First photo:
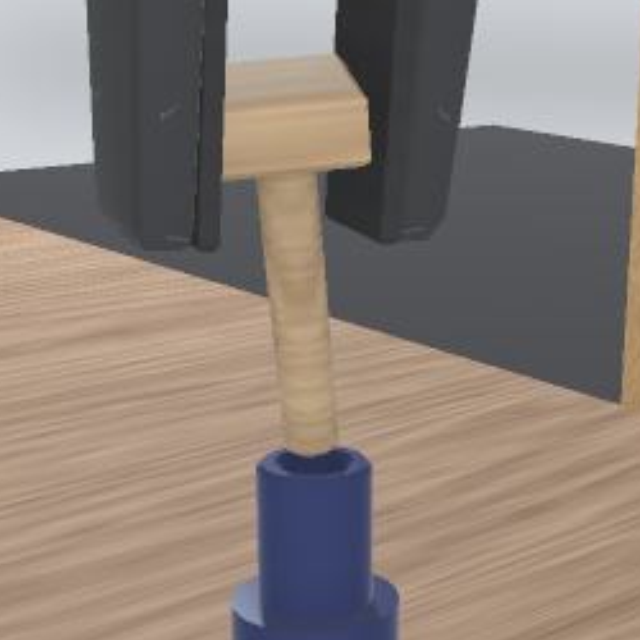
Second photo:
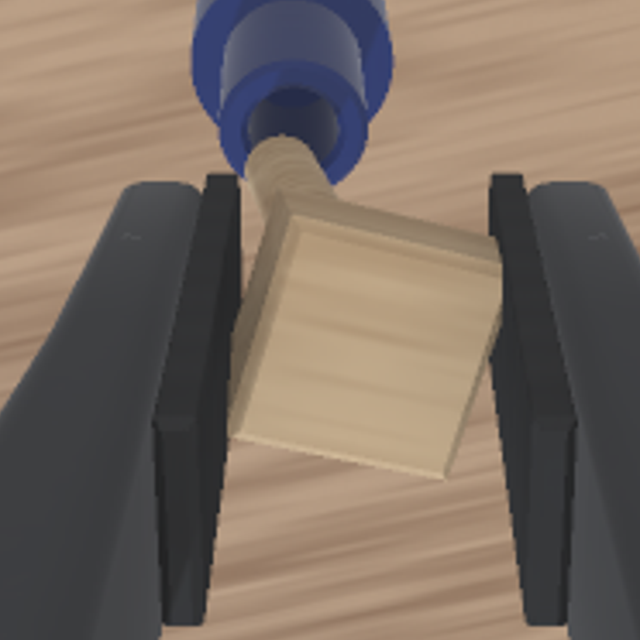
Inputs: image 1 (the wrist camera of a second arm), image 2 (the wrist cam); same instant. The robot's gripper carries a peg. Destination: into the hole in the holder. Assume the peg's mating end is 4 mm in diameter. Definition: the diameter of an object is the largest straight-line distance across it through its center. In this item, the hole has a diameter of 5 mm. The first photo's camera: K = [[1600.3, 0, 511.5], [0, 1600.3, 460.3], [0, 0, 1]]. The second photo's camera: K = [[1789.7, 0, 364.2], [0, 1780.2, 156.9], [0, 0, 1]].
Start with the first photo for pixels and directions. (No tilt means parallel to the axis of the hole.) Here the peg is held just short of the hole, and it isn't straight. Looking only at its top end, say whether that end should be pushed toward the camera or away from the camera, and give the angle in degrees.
Away from the camera, 10.1°
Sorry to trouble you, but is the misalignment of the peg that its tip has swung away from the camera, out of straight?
Yes
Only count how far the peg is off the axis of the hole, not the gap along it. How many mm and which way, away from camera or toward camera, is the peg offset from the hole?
2.1 mm away from the camera.
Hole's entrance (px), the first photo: (314, 461)
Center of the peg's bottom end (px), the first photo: (312, 445)
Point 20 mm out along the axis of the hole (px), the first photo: (312, 182)
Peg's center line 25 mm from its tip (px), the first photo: (279, 110)
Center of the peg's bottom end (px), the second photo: (279, 168)
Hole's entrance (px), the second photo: (293, 132)
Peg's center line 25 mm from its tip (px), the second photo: (364, 336)
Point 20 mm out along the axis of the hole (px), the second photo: (297, 304)
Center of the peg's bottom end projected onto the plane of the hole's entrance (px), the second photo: (279, 165)
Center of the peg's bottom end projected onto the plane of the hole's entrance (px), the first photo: (312, 451)
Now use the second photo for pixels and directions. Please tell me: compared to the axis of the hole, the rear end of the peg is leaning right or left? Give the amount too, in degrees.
Right, 8.3°
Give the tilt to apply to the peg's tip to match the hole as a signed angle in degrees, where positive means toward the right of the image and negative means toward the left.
+8.3°
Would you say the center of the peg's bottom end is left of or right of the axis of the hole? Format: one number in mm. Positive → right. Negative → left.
-0.8
